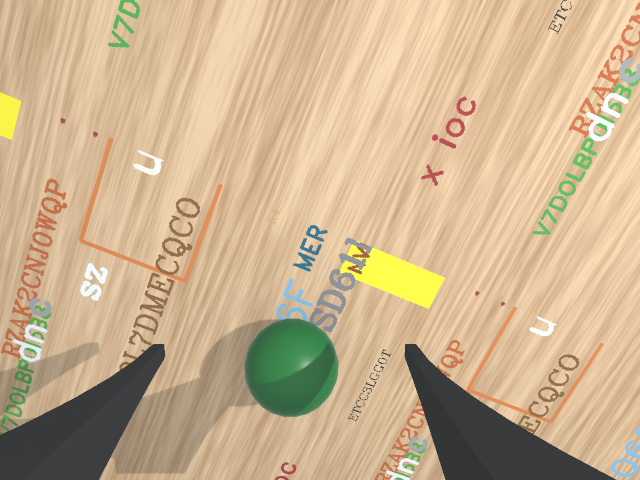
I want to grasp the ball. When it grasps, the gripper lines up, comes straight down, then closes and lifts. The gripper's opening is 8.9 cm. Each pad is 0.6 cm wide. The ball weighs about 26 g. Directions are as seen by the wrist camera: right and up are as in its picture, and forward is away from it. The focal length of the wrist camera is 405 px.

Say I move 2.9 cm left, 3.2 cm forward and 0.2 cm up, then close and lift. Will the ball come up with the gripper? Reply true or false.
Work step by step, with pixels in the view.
Open fingertips: [126, 325] and [325, 325]
Their height above the table: 2.4 cm
Way in: clear.
The fingers overlap it by 0.8 cm from their tips.
They only catch its edge, so the first finger pushes it aside.
Answer: false

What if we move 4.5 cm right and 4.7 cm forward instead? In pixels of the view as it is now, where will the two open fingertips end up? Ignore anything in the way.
[295, 323] and [477, 323]

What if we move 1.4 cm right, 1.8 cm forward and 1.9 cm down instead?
[214, 384] and [428, 383]
